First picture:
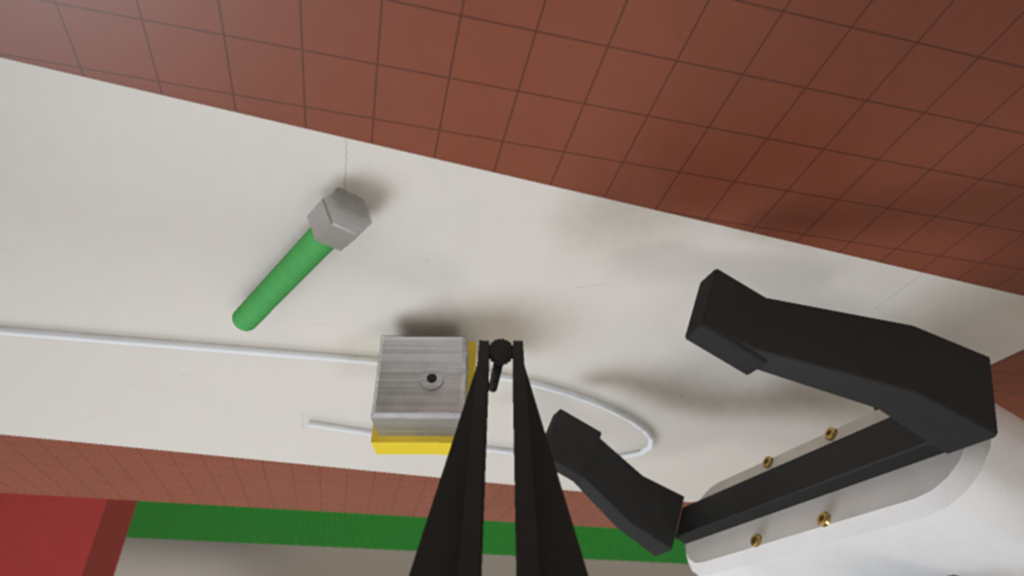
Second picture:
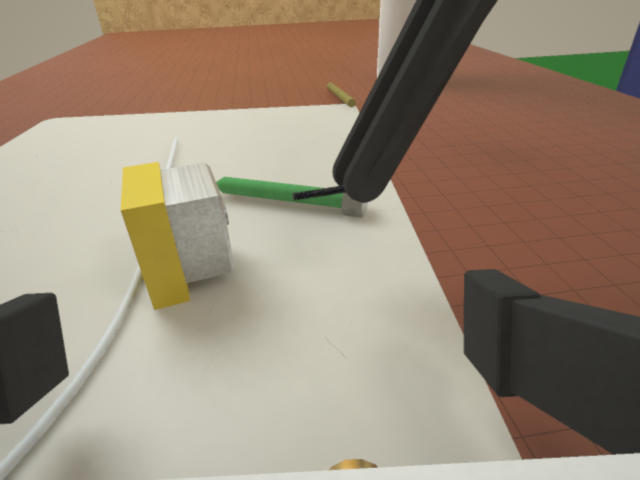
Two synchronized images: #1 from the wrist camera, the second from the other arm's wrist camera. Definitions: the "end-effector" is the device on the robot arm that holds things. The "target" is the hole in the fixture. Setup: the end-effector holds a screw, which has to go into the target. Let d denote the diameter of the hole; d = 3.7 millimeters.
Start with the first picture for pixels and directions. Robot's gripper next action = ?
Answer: Swing the screw's rear end 6° left, pivoting on its leading end. Move the screw 20 mm left and 16 mm to the far side. Then guide it straight in.
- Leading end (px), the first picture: [492, 388]
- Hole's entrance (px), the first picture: [431, 378]
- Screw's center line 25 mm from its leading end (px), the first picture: [501, 351]
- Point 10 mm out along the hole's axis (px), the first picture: [429, 365]
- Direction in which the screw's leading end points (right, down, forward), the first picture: [-0.12, 0.55, 0.83]
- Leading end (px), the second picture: [293, 196]
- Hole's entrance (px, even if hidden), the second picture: [226, 214]
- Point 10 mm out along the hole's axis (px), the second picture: [252, 208]
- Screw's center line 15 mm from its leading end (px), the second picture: [335, 190]
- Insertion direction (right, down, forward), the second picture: [-0.93, 0.22, -0.28]
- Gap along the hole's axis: 21 mm
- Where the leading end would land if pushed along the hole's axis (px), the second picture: [232, 208]
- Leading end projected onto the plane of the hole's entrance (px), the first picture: [493, 413]
